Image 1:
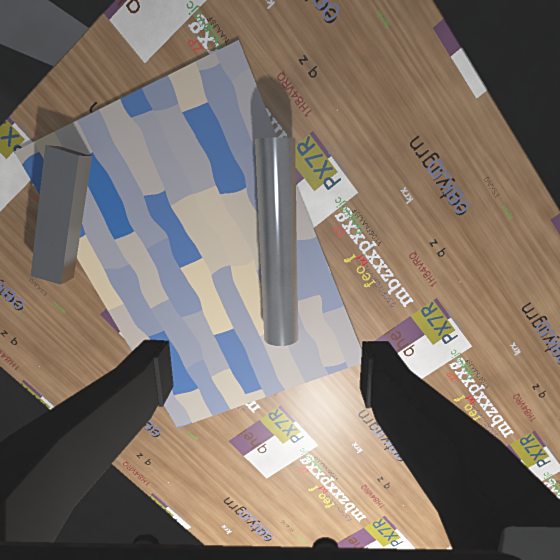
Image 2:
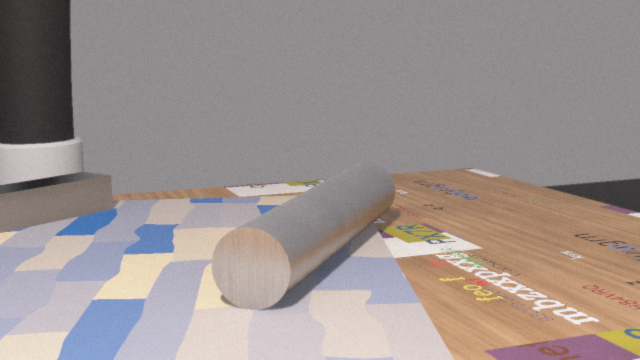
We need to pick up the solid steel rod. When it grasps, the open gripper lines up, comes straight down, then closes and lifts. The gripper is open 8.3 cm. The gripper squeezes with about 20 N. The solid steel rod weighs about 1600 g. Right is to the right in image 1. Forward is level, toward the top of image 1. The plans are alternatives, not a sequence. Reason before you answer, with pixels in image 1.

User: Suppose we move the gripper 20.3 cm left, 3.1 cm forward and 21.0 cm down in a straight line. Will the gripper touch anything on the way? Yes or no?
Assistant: Path of the gripper's tip: (265, 363) to (67, 221)
Height above the table: 23.2 cm to 2.2 cm
Nothing is in the way.
Answer: No

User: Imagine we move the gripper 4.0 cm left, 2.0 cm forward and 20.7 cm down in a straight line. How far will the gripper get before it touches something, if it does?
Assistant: Path of the gripper's tip: (265, 363) to (236, 234)
Height above the table: 23.2 cm to 2.5 cm
After 20.1 cm, a finger hits the solid steel rod at (282, 249).
Answer: About 20.1 cm

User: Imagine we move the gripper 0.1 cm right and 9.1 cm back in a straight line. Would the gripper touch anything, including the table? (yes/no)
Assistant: Path of the gripper's tip: (265, 363) to (269, 522)
Height above the table: 23.2 cm to 23.2 cm
Nothing is in the way.
Answer: no

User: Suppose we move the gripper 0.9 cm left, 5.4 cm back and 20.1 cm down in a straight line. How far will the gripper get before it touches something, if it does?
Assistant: Path of the gripper's tip: (265, 363) to (268, 309)
Height above the table: 23.2 cm to 3.1 cm
Nothing is in the way.
Answer: All the way
